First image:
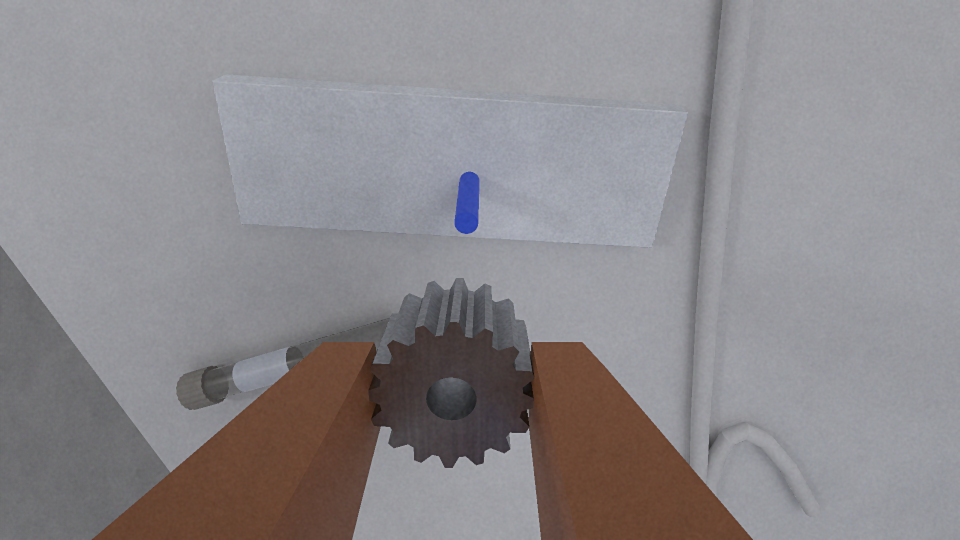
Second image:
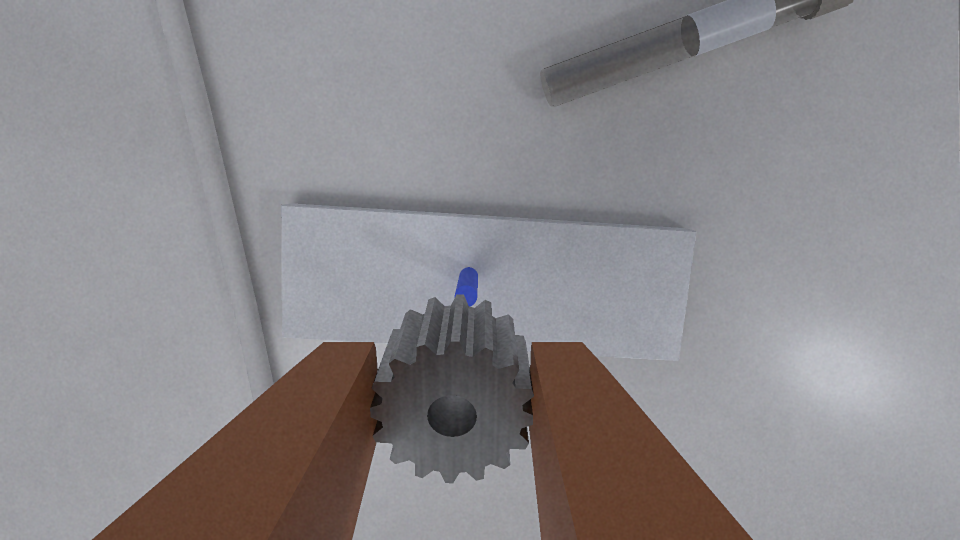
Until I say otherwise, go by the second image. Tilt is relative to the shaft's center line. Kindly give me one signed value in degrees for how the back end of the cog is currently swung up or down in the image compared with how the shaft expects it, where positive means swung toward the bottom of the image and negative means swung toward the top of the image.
+11°

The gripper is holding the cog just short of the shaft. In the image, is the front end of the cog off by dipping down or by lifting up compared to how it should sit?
up

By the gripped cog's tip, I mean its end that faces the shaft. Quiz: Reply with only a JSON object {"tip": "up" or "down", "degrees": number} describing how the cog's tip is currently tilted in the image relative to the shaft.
{"tip": "up", "degrees": 11}
